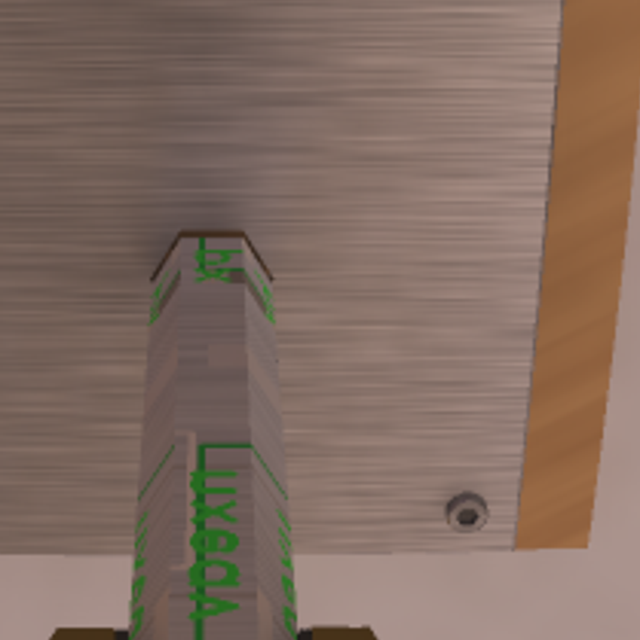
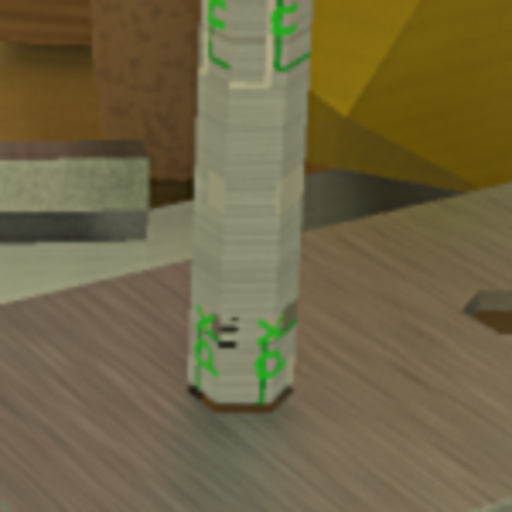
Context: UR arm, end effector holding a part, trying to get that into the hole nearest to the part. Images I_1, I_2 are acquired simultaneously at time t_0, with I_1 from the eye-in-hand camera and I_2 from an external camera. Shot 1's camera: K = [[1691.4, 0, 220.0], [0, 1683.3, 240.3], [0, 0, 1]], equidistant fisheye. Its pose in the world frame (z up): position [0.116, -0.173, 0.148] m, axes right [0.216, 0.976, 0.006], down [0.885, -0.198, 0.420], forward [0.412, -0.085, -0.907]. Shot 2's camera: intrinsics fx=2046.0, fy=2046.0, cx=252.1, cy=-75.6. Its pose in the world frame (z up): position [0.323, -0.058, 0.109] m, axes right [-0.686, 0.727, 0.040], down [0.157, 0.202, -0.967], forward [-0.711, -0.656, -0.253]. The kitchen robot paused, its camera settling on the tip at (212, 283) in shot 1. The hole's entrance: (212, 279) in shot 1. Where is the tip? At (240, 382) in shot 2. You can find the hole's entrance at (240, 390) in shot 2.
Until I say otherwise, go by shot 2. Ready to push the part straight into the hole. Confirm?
Yes. It's lined up and straight, so push it straight in.
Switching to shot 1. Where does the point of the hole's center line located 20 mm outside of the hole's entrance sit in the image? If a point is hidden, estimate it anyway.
(212, 387)
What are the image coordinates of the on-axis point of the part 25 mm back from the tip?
(212, 425)
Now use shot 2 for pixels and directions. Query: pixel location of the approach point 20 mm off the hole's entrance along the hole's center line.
(248, 208)
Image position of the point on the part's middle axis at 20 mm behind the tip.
(248, 201)
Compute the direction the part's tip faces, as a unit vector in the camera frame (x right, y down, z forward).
[-0.04, 0.97, 0.25]
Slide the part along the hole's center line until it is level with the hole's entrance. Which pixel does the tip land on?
(240, 390)
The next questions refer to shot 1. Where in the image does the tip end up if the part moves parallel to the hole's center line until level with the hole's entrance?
(212, 279)
